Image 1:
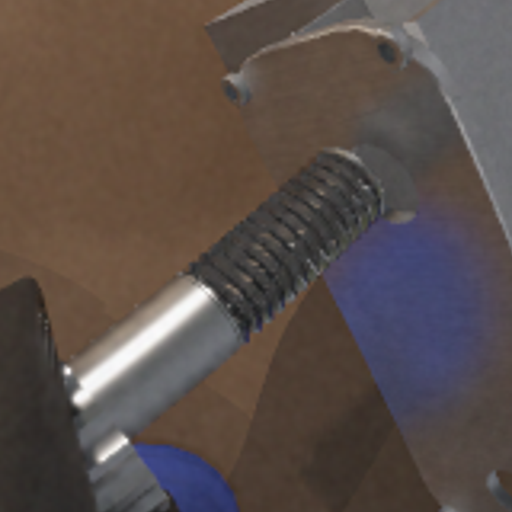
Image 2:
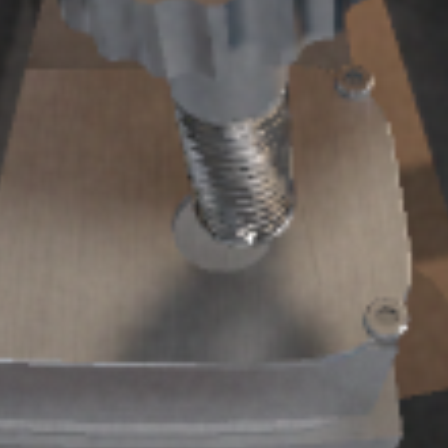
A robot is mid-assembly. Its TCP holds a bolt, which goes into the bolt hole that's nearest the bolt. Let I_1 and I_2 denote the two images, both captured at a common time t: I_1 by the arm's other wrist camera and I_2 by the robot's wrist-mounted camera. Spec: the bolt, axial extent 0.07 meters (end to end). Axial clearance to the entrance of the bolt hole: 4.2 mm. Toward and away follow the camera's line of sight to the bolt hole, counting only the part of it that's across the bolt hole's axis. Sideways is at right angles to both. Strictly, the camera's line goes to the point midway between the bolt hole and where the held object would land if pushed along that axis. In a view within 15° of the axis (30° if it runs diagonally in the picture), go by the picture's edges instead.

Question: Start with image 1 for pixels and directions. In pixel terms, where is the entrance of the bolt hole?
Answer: (381, 184)
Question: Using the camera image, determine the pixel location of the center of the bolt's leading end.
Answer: (353, 181)
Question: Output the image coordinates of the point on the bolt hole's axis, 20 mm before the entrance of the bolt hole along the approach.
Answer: (304, 252)
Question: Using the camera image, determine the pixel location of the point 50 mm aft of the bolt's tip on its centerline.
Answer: (130, 375)
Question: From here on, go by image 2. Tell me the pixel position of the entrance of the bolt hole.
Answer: (223, 226)
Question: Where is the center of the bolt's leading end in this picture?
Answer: (244, 206)
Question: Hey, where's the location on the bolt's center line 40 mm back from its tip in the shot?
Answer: (225, 49)
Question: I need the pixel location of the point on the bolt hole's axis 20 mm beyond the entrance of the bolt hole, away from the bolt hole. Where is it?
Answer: (221, 165)
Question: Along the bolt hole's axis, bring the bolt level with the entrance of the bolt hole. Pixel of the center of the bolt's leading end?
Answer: (244, 218)
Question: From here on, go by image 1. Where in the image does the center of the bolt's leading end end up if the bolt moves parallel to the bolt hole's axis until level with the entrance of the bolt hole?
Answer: (368, 168)
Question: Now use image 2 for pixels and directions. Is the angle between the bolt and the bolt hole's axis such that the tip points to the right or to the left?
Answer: Right
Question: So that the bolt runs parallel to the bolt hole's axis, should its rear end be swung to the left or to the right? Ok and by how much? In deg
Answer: Right, 4°
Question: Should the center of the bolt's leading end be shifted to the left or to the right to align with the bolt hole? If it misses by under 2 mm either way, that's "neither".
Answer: Left
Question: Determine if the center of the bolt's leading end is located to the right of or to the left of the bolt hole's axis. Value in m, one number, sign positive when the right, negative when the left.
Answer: 0.003
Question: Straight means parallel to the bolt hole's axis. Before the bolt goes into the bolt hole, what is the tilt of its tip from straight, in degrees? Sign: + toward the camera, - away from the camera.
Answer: +2°
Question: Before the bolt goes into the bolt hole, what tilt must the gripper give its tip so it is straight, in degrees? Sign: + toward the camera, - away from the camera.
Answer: -2°
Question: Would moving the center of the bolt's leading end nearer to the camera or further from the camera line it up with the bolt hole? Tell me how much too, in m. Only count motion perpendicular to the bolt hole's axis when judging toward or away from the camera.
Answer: Nearer, 0.001 m
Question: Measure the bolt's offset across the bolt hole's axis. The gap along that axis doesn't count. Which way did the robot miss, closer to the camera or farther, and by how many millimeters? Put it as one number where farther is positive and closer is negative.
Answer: +1 mm
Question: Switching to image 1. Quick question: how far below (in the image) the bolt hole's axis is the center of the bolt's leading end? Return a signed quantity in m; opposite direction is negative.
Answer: -0.004
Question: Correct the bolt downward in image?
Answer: Yes
